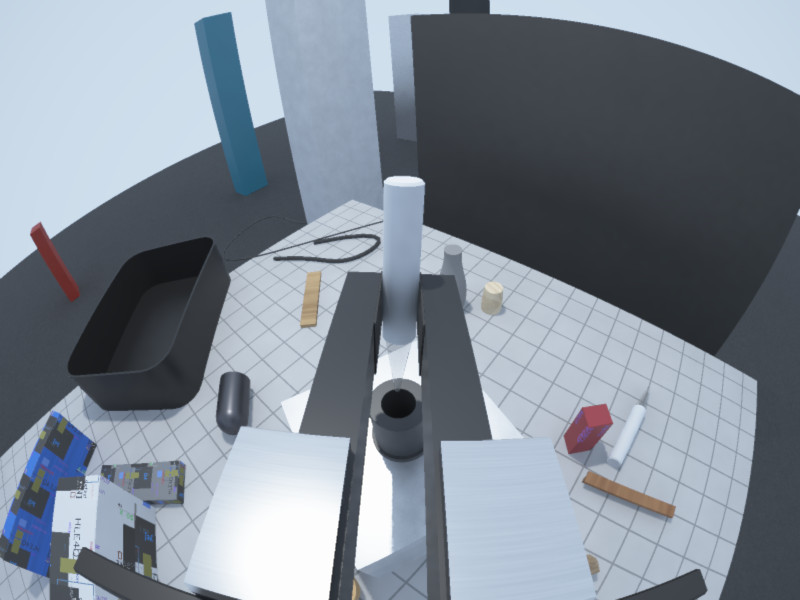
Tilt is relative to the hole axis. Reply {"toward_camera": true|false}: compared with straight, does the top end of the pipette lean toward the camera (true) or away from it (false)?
{"toward_camera": false}

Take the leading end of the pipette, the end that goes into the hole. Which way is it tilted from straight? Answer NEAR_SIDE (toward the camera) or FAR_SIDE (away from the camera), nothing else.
NEAR_SIDE

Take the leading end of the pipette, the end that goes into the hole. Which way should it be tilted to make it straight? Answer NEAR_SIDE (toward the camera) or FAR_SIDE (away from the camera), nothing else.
FAR_SIDE

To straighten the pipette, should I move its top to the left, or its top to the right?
Top to the left

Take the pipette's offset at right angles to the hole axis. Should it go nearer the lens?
Yes

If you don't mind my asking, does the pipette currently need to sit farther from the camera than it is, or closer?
closer

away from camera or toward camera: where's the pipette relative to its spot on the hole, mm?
away from camera, 1 mm
